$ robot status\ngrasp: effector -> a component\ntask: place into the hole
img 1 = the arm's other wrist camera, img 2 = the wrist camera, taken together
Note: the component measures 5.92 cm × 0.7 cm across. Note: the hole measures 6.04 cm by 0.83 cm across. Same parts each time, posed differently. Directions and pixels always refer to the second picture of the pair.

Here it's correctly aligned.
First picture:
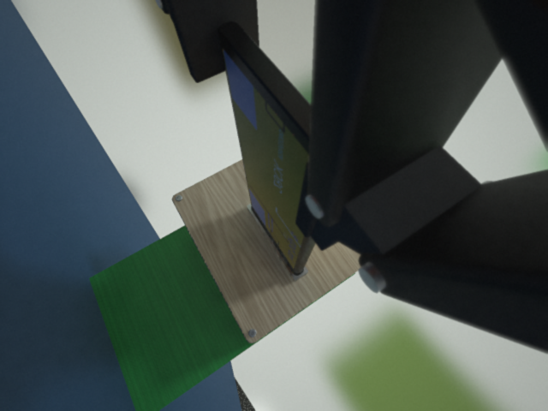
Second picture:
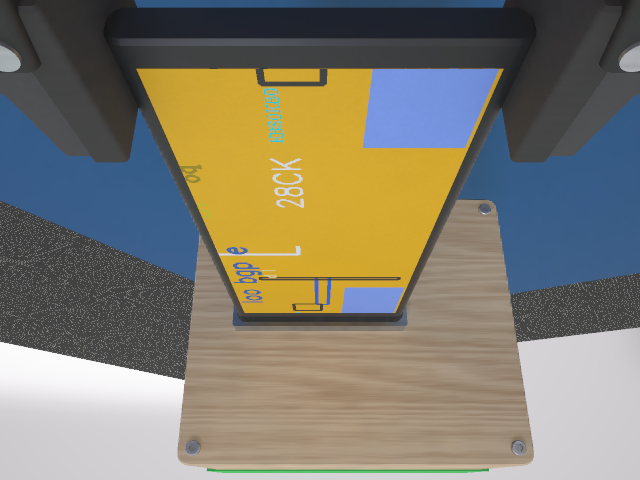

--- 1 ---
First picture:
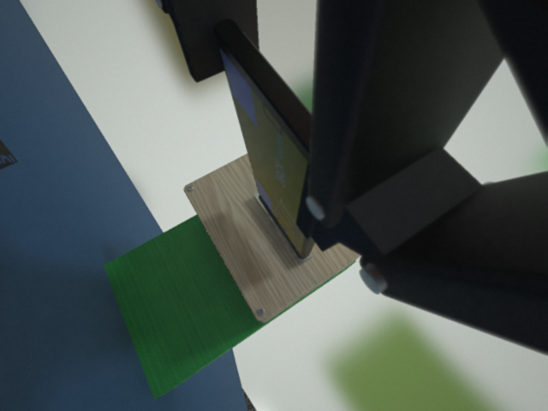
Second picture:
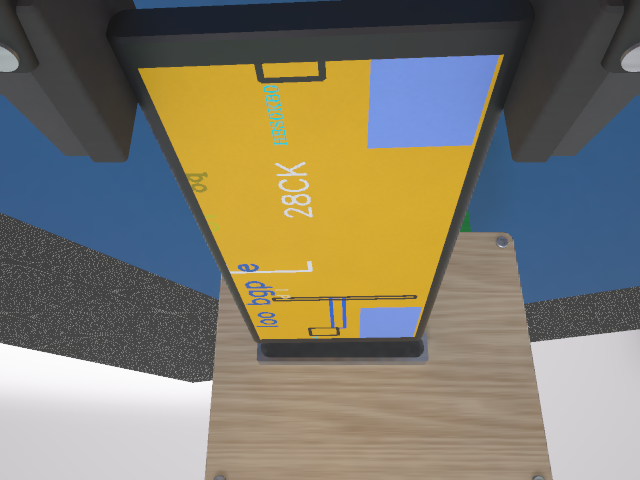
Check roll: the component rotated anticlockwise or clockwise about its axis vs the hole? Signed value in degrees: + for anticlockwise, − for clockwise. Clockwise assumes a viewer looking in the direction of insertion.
0

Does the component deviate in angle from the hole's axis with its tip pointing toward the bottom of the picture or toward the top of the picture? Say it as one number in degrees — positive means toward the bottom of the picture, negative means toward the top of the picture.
5

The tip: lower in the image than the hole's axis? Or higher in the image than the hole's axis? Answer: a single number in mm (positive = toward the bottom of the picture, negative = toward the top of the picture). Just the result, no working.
-1
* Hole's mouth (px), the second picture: (342, 346)
